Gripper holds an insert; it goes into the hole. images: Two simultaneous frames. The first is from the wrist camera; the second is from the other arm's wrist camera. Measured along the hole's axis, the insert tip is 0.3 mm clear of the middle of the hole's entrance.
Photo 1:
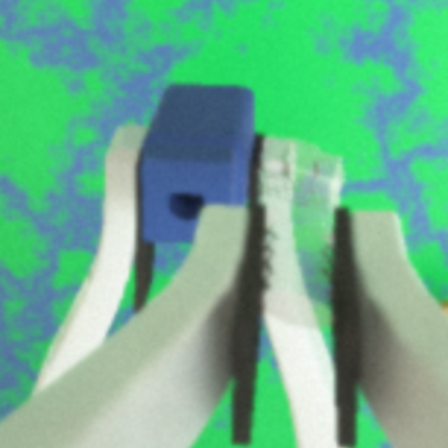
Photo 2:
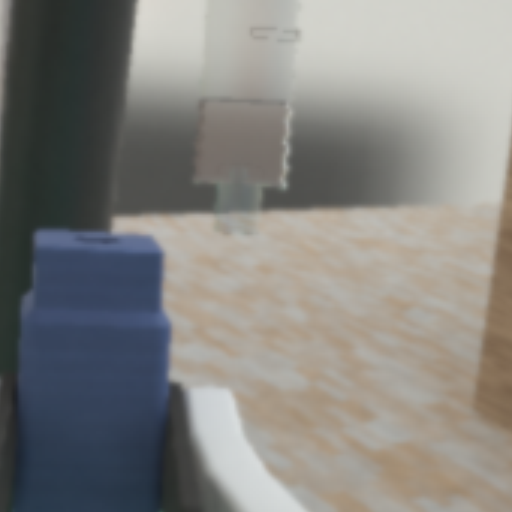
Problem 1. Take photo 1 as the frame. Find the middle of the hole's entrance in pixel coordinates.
(186, 203)

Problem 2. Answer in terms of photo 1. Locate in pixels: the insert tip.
(301, 150)

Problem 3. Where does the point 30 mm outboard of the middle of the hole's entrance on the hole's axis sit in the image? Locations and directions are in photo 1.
(163, 280)

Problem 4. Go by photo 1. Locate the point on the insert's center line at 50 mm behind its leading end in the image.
(298, 252)

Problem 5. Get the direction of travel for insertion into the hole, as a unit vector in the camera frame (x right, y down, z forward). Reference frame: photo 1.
[0.04, -0.30, 0.95]

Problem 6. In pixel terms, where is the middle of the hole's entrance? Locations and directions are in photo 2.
(97, 239)

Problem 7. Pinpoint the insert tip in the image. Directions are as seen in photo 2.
(236, 233)

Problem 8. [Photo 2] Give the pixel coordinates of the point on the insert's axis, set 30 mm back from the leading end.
(250, 38)

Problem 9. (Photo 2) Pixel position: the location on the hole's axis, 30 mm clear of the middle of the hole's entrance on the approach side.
(108, 26)

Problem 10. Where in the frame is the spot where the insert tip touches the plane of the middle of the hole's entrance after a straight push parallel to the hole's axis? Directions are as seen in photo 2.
(236, 235)

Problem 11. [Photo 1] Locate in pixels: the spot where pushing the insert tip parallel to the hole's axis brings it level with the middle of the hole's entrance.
(301, 149)

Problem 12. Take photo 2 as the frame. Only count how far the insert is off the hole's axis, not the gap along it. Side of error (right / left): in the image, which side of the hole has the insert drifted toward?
Right

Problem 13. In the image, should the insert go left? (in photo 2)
Yes

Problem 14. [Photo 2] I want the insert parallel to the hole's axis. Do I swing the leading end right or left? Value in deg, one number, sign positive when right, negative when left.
1

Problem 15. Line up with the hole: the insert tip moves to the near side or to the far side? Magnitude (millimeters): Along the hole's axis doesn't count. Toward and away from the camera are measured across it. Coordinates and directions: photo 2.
near side, 14.9 mm

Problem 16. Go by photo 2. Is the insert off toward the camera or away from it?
away

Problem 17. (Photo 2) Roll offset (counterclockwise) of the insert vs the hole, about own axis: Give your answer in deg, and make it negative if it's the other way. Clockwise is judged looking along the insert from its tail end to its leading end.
-16

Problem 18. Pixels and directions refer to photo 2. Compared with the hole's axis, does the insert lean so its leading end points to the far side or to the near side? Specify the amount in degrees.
near side, 6°
